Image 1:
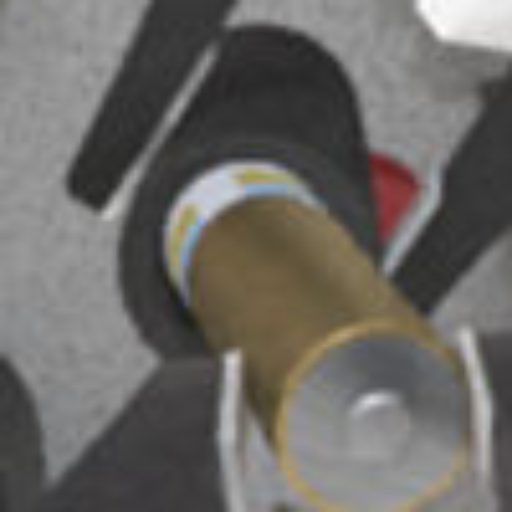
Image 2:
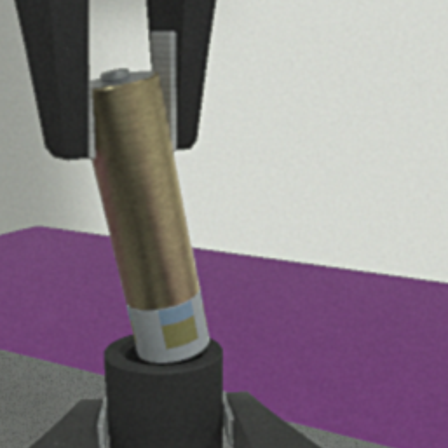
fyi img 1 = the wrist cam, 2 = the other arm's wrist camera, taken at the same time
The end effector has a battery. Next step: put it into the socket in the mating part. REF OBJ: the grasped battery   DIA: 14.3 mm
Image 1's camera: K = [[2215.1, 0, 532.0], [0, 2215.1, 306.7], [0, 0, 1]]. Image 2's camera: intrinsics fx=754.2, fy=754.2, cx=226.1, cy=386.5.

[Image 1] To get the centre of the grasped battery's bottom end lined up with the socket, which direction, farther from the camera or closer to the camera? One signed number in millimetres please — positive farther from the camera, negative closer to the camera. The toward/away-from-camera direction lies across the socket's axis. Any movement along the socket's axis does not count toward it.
2.9
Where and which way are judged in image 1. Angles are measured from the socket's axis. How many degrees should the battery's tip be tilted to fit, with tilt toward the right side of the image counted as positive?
11°
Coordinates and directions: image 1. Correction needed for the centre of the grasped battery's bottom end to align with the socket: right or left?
right
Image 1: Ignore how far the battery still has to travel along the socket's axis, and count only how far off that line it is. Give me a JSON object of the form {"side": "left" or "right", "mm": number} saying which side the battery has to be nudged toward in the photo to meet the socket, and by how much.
{"side": "right", "mm": 0.8}
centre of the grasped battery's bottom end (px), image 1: (245, 240)
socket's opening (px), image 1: (251, 267)
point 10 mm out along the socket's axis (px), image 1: (250, 299)
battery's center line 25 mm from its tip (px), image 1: (302, 320)
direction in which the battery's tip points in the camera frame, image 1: [-0.30, -0.28, 0.91]
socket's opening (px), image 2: (163, 349)
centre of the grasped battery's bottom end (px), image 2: (173, 346)
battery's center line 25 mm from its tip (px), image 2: (147, 224)
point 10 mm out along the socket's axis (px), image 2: (162, 301)
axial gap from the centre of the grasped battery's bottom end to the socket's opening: 1.4 mm
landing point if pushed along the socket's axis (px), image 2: (173, 352)
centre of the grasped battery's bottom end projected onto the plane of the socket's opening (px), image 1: (245, 236)
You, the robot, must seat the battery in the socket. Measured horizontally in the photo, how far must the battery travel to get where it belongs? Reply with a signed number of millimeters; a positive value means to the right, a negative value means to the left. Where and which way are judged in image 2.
-2.0 mm
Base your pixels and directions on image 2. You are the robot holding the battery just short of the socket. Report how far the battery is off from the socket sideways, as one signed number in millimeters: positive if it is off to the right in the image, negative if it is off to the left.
+2.0 mm
